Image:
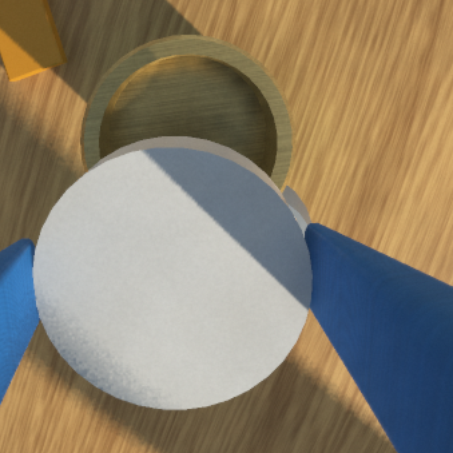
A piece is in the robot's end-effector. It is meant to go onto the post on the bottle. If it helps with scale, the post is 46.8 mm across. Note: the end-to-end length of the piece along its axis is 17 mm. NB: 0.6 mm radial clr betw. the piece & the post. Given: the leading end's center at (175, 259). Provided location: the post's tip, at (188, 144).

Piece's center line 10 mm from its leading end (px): (172, 275)
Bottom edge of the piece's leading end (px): (175, 369)
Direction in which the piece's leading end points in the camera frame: [0.06, -0.15, 0.99]
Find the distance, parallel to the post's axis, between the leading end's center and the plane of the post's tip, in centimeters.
Can't tell exactly when looking along the axis: probably 0 to 1.4 cm. A look from the side would settle it.
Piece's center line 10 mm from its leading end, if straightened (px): (174, 275)
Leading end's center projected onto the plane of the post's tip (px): (176, 246)
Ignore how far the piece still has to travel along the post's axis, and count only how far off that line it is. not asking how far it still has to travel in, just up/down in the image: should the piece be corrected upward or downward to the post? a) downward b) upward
b
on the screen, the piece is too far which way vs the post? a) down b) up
a
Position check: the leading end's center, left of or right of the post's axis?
Left
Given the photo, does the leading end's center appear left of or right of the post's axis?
Left
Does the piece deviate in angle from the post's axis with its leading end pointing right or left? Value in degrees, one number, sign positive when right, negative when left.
2
